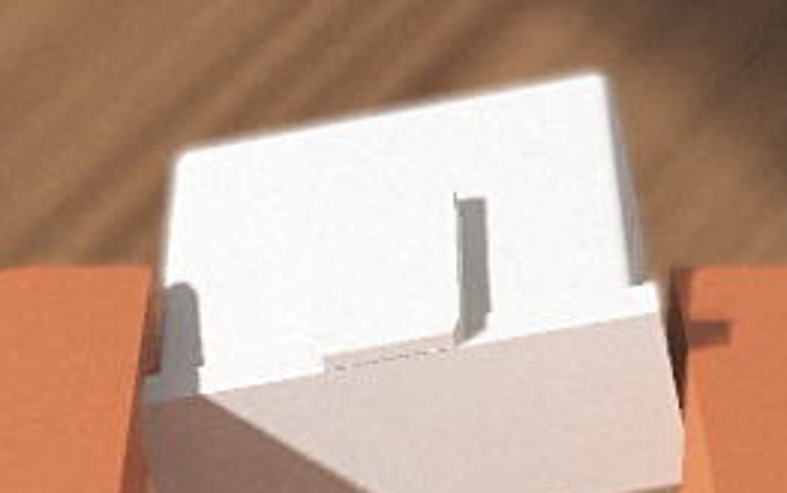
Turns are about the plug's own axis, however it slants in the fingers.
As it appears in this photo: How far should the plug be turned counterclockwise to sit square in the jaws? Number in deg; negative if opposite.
-13
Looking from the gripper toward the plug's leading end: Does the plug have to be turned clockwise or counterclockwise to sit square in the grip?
Clockwise
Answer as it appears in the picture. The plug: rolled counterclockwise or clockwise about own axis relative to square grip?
Counterclockwise
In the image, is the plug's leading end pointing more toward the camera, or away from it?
Away
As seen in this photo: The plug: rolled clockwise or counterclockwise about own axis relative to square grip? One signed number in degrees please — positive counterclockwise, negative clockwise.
+13
